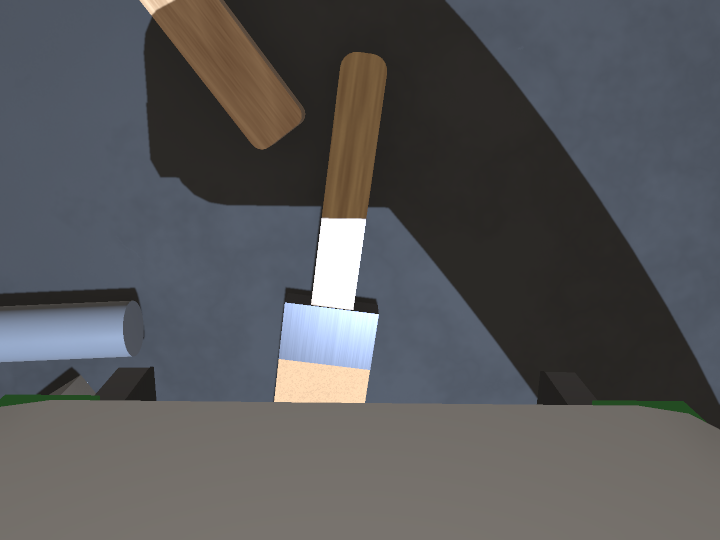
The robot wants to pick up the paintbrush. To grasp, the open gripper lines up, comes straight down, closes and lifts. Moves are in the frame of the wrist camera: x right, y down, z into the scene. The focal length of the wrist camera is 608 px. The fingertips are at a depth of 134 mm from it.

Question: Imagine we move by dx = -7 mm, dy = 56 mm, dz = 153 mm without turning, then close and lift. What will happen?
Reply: It's held firmly, and lifts cleanly.
